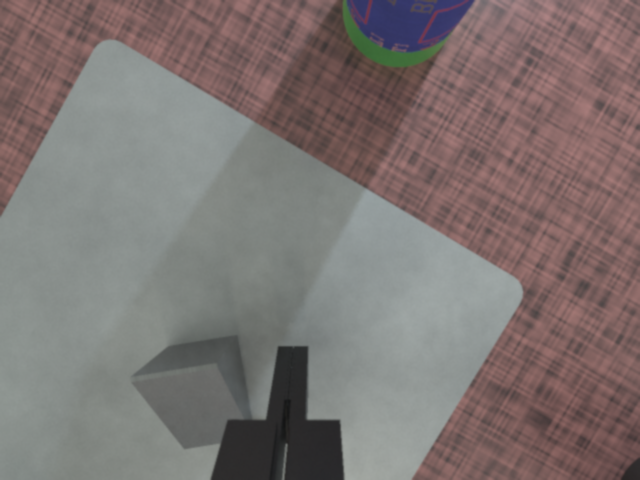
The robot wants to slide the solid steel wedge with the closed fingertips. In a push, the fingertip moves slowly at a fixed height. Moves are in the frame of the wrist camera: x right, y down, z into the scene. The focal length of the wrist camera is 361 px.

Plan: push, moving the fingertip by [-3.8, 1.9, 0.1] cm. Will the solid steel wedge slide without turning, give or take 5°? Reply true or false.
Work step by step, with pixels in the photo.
The push goes from [293, 366] to [206, 409].
In the photo, it goes mostly left.
The center of mass is at [201, 387]. Projected to the push's height, it's at [195, 396].
The push's line passes below the center of mass.
Pushing left, below the center of mass, turns it clockwise.
Answer: false

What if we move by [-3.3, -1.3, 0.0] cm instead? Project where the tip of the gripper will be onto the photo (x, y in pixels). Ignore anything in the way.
[219, 336]

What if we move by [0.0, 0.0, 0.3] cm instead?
[294, 364]

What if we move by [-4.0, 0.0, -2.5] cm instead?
[178, 390]
